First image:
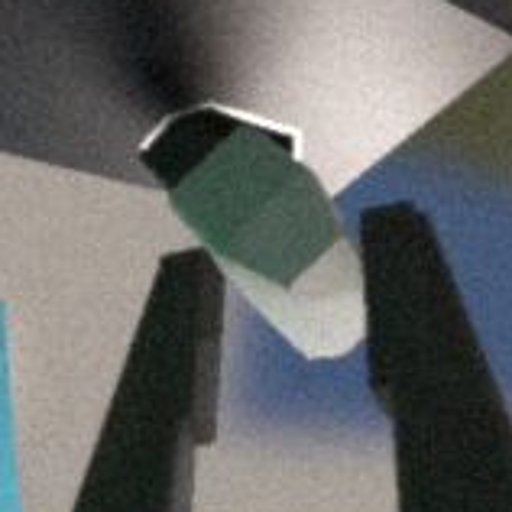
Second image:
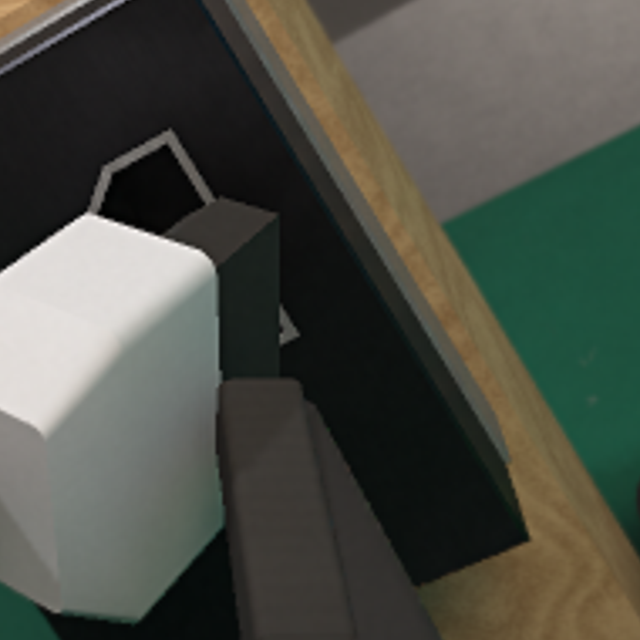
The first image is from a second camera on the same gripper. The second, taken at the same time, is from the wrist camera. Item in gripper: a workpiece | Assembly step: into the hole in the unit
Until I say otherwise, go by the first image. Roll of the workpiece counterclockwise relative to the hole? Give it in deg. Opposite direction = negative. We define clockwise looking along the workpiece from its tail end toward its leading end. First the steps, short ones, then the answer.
Across its leading end, its midline runs from [175, 201] to [225, 154]
Matched to the hole, that would run from [187, 208] to [213, 146]
So it's rolled about 32° clockwise
So: -32

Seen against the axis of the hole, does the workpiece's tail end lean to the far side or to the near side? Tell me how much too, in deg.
Near side, 19 degrees

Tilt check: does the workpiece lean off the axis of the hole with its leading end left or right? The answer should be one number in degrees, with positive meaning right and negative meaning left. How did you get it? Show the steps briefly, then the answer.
Leading end at [200, 177]
30 mm back along its center line: [337, 296]
If it were straight, that would be at [241, 380]
The difference has a component of 110.1 px right
At about 8.49 px/mm, that's 110.1 / 8.49 = 13.0 mm
Its tail end leans asin(13.0 / 30) = 26° that way, so its leading end points left
So: -26
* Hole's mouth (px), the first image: [232, 142]
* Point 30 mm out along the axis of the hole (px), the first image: [276, 337]
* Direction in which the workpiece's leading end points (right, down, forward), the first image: [-0.55, -0.54, 0.64]
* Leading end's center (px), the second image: [234, 300]
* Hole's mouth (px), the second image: [181, 262]
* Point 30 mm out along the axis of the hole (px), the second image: [150, 427]
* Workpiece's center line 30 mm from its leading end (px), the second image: [16, 497]
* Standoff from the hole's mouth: 4.7 mm
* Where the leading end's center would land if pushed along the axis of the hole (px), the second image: [235, 279]
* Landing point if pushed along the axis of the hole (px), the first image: [194, 150]
